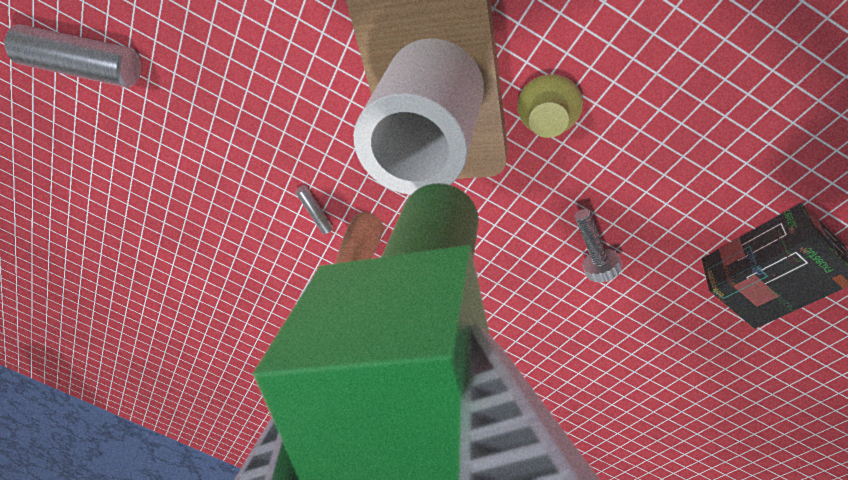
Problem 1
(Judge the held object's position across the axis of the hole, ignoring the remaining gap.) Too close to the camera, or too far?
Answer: Too far.

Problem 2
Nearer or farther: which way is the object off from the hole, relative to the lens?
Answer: Farther

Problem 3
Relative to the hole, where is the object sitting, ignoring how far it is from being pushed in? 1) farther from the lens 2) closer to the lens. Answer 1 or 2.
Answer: 1

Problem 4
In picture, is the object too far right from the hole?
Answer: Yes

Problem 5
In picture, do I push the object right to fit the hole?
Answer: No

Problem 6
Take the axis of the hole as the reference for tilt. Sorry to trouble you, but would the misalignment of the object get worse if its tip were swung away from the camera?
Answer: Yes

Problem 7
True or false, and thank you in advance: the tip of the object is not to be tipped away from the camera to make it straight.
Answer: True

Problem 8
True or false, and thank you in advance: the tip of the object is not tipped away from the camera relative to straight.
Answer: False
